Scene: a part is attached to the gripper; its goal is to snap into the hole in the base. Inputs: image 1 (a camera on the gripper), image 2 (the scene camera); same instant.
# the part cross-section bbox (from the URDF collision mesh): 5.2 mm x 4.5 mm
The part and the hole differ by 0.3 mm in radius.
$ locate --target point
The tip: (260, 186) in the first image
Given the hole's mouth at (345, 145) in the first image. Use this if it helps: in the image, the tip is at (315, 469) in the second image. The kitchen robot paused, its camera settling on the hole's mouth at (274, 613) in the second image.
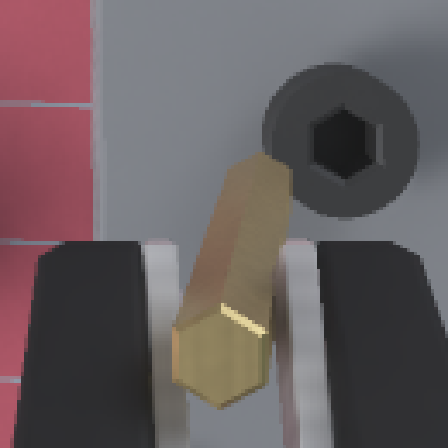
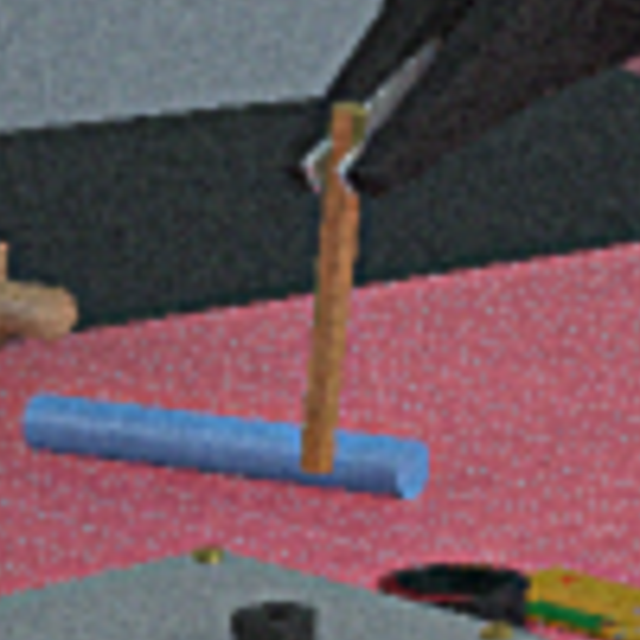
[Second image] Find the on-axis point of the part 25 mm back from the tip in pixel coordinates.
(331, 305)
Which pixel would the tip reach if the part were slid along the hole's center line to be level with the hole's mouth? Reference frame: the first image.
(228, 143)
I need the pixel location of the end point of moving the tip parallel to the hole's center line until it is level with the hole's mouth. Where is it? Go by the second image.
(316, 626)
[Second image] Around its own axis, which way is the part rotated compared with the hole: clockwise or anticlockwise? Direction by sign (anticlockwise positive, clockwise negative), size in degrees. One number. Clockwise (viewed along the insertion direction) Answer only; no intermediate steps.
-1
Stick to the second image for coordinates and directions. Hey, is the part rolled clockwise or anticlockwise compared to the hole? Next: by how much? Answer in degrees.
1 degree clockwise
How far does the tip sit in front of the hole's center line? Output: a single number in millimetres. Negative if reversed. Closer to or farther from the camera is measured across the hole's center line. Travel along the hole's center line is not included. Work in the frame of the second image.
8
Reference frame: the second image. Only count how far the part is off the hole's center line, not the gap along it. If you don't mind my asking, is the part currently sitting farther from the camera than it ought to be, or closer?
closer
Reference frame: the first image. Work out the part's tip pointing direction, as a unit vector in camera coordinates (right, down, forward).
[0.19, -0.04, 0.98]
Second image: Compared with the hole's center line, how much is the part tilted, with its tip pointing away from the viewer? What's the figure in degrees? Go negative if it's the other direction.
7
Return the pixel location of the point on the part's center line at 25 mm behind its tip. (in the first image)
(245, 247)
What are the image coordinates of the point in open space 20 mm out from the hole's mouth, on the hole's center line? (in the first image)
(386, 181)
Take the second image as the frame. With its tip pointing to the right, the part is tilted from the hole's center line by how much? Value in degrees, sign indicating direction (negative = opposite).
-5
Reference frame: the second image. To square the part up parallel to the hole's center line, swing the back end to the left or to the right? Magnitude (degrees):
5 degrees left
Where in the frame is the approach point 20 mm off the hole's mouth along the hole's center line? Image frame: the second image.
(273, 481)
